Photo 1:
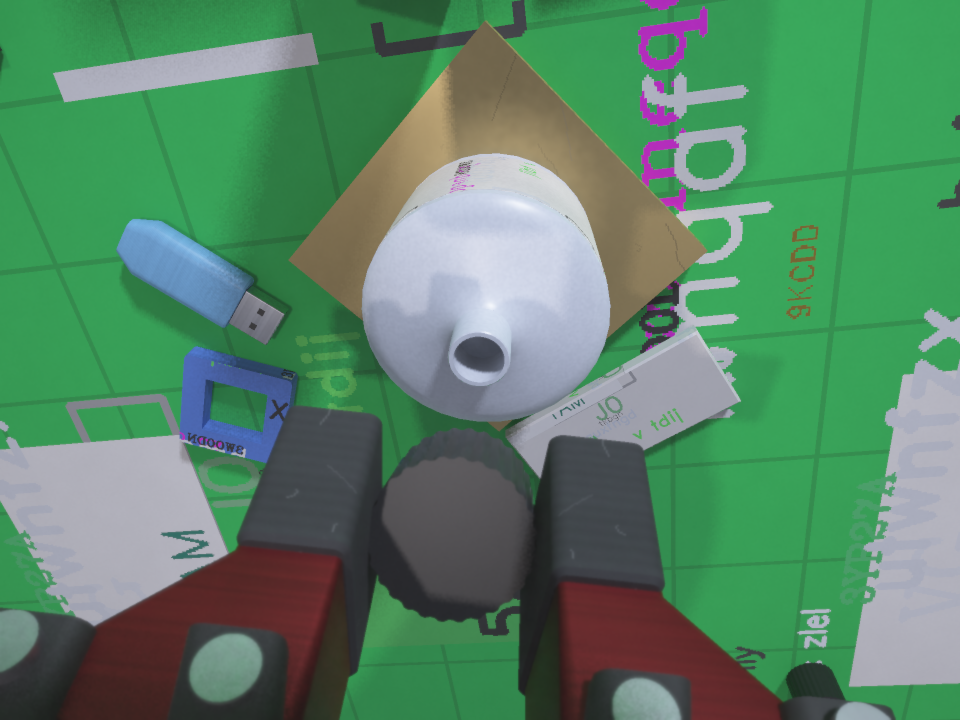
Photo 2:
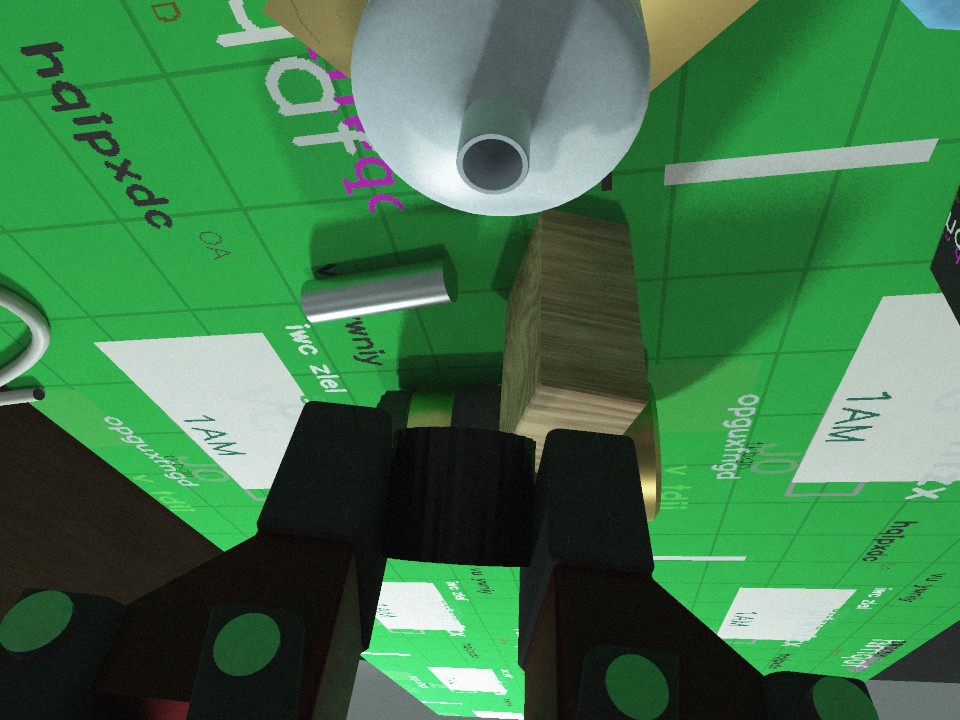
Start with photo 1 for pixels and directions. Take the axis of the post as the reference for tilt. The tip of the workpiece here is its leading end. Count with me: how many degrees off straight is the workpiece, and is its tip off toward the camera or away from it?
22 degrees, away from the camera.
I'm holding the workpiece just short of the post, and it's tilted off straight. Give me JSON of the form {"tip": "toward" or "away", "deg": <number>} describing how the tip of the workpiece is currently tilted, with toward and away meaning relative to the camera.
{"tip": "away", "deg": 22}
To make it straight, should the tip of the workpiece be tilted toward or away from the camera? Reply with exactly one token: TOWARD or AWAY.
TOWARD
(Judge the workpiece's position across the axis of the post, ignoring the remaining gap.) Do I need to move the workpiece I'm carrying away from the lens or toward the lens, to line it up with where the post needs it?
I need to move it away from the lens.
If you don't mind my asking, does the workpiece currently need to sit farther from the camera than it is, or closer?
farther
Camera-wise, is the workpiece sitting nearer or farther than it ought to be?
nearer
